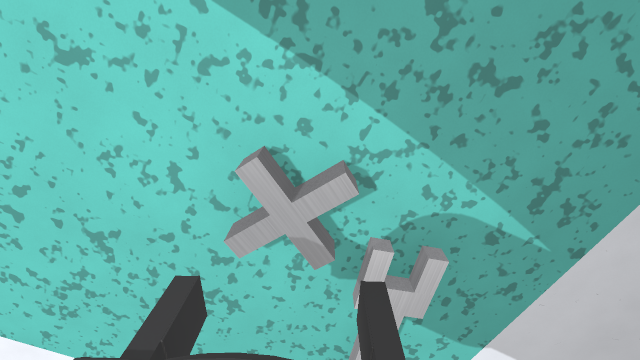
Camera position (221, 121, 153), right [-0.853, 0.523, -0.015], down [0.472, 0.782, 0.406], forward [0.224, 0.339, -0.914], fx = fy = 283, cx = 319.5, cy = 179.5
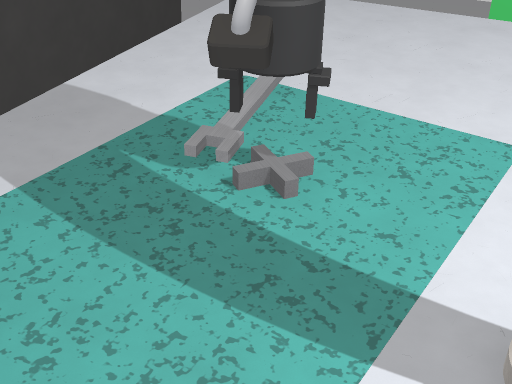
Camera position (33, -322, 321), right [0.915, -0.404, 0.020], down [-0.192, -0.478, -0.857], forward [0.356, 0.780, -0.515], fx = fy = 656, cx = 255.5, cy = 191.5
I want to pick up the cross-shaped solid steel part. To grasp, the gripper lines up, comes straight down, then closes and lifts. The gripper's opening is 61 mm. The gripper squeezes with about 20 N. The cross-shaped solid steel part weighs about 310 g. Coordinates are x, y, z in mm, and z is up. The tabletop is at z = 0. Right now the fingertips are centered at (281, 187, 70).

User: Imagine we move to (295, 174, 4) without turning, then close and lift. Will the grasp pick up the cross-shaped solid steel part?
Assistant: No

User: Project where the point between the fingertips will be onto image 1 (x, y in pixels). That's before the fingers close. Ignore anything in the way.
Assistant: (265, 206)

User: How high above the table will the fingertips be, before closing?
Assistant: 4 mm
